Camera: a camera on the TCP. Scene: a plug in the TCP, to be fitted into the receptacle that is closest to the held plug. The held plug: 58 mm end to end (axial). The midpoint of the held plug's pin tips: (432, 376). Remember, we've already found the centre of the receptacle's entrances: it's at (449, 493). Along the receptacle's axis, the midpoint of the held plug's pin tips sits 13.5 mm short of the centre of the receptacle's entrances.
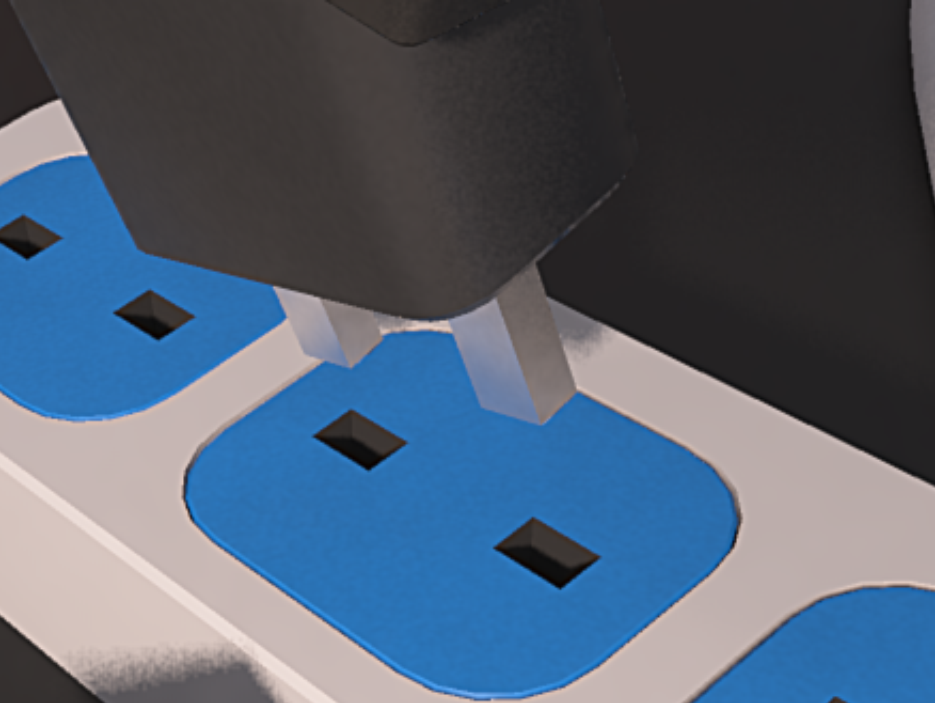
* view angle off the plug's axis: 58 degrees

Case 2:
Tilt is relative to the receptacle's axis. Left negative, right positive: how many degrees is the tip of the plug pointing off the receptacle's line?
18°

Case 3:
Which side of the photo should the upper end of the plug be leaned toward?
The right.
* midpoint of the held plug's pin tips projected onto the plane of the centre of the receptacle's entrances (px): (432, 500)
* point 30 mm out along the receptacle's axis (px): (451, 186)

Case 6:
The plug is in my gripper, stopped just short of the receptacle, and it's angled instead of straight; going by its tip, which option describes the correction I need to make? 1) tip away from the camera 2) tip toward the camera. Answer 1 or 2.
1

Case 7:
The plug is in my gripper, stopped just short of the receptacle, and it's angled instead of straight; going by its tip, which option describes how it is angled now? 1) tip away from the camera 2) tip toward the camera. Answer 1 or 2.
2

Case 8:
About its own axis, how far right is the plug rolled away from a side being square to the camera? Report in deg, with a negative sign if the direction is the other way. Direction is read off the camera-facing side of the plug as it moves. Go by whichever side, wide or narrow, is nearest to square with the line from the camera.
32
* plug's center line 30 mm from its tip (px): (293, 31)
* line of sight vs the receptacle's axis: 47 degrees
